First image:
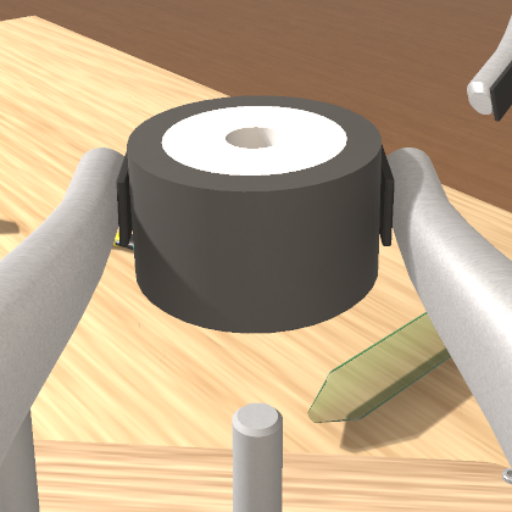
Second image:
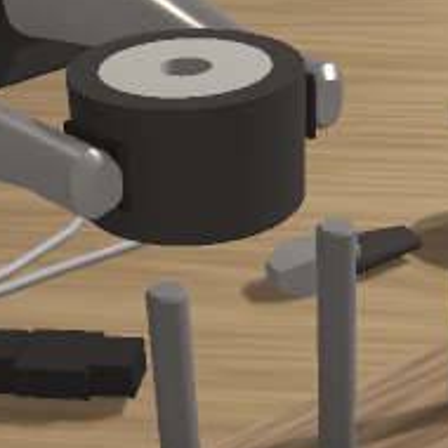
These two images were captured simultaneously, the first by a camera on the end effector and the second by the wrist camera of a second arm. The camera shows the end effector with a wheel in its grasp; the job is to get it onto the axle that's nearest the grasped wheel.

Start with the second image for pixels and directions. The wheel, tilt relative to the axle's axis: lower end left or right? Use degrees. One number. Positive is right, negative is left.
-1
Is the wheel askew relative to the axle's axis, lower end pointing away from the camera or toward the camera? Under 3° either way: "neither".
neither
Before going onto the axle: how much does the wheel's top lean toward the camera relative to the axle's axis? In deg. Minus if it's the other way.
-1
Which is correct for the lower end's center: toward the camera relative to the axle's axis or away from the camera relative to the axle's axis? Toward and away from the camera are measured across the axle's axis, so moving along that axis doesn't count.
toward
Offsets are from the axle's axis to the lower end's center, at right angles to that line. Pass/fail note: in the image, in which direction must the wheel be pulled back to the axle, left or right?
Left
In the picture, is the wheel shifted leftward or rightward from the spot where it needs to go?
It's shifted rightward.
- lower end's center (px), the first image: (256,267)
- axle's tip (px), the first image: (257,415)
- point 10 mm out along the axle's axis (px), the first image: (257,359)
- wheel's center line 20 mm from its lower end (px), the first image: (254,148)
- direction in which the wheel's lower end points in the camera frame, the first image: [0.02, 0.95, 0.32]
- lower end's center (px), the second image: (192,199)
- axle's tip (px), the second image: (166,289)
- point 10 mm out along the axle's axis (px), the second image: (161,237)
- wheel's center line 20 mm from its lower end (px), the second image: (185,77)
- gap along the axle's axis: 20.0 mm
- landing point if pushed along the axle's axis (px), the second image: (200,307)
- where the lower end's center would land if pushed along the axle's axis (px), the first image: (256,377)
